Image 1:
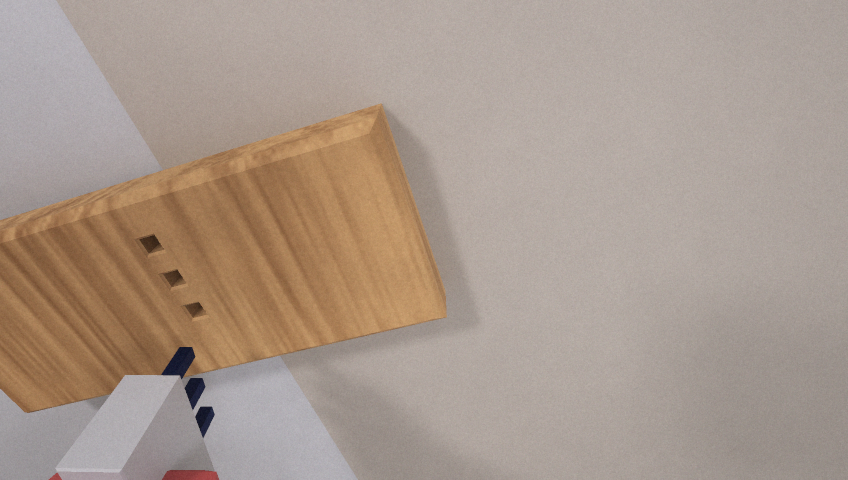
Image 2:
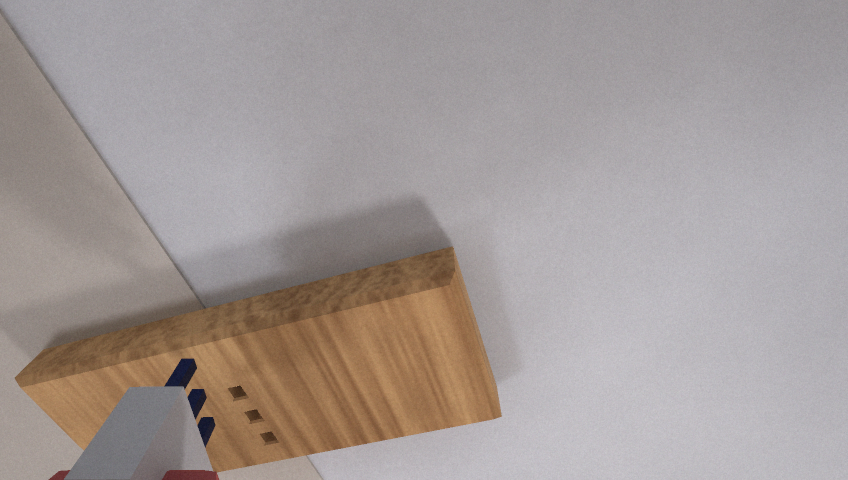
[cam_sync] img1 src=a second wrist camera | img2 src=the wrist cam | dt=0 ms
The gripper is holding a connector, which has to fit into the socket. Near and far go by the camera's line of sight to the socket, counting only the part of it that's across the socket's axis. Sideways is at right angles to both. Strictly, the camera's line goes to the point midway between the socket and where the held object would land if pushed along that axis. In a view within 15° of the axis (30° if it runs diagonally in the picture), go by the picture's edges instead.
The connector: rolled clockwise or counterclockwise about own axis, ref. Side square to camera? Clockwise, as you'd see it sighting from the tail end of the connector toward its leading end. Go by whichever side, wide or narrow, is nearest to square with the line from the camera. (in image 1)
Counterclockwise
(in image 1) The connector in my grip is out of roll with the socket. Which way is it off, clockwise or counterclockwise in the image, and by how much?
Clockwise, by 16°.
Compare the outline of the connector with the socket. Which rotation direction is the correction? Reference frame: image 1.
Counterclockwise
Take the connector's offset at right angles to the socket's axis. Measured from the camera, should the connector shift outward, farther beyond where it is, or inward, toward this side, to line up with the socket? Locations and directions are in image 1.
Inward
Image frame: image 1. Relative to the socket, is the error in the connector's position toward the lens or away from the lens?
Away from the lens
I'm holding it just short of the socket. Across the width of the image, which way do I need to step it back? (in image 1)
To the left.
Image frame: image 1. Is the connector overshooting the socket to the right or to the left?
right
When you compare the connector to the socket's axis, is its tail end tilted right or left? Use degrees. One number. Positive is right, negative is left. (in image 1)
0
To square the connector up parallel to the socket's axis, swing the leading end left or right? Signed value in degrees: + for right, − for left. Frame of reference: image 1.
0
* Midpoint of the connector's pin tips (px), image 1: (198, 382)
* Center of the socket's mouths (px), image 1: (173, 280)
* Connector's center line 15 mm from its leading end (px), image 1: (159, 451)
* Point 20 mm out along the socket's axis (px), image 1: (113, 353)
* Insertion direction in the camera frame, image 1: [0.01, -0.50, 0.87]
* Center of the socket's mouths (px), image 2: (252, 416)
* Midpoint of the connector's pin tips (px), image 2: (199, 393)
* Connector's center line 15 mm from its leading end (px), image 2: (163, 461)
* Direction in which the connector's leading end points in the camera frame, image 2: [0.00, -0.49, 0.87]
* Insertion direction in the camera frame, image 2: [0.01, -0.50, 0.87]
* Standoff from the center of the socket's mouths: 9.2 mm
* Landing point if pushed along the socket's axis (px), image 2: (217, 360)
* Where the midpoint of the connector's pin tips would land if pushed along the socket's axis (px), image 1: (216, 349)
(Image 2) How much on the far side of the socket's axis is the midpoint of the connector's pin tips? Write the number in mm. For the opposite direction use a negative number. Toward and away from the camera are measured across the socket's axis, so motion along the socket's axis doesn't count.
-13.7
